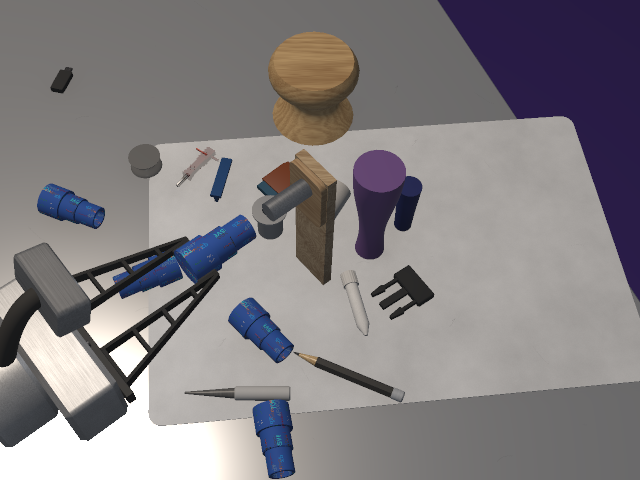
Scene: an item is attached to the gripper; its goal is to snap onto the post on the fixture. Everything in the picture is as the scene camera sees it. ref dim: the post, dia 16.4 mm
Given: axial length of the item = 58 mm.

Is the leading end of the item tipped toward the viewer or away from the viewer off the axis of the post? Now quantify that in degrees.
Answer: 0°
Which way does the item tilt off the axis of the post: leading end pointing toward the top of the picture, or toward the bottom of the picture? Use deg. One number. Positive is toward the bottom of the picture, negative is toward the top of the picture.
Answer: 0
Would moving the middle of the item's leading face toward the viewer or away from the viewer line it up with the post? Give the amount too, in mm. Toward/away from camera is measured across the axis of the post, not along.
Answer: Hard to tell from this view: somewhere between 2.0 mm toward and 9.0 mm away. A closer look or another angle would help.
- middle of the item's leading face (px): (247, 226)
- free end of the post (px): (268, 212)
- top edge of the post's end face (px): (262, 204)
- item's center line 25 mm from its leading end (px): (221, 244)
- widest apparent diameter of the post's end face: 21 px
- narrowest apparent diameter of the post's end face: 7 px
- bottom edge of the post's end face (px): (274, 221)
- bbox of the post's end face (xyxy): [261, 203, 274, 221]
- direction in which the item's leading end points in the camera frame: [0.76, -0.54, 0.35]
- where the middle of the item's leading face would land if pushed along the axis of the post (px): (268, 212)
